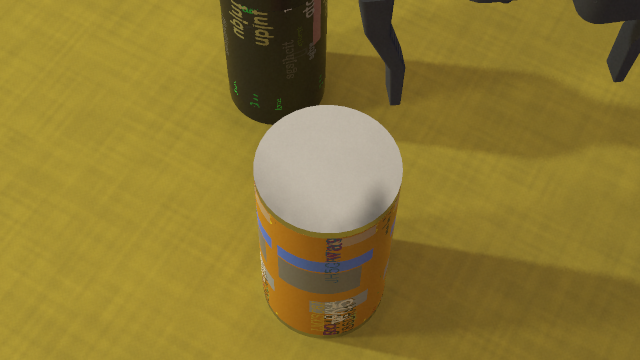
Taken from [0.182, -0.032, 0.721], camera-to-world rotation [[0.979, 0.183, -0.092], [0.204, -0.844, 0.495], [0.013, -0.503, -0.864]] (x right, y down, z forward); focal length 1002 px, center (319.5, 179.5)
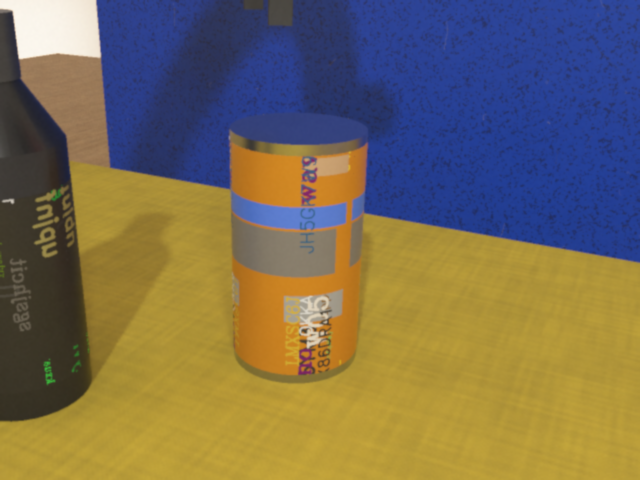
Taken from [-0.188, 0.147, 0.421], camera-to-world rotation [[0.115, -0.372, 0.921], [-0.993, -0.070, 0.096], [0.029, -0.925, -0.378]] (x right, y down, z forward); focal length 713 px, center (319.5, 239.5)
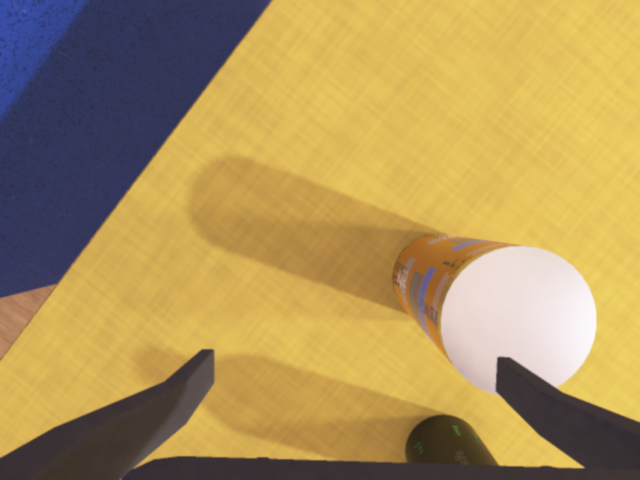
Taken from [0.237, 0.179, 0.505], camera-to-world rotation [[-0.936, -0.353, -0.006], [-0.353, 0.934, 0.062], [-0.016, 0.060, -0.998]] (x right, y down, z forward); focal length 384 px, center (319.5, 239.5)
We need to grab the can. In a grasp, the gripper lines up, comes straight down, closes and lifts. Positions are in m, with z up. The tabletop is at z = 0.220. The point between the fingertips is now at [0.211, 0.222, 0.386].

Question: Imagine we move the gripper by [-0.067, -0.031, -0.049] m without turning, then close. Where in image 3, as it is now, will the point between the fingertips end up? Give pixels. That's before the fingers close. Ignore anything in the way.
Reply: [514, 314]

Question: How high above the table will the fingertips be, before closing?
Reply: 0.117 m

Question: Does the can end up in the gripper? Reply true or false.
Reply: true

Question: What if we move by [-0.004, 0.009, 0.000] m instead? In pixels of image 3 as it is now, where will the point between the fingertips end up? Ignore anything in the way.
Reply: [356, 402]

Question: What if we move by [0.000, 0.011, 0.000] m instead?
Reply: [342, 402]

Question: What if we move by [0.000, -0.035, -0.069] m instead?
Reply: [370, 248]

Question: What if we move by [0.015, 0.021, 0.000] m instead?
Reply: [287, 414]

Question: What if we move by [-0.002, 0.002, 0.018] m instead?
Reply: [362, 407]

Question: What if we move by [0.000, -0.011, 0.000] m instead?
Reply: [366, 339]

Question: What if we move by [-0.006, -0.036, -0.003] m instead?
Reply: [410, 271]

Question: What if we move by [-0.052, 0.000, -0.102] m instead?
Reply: [424, 332]
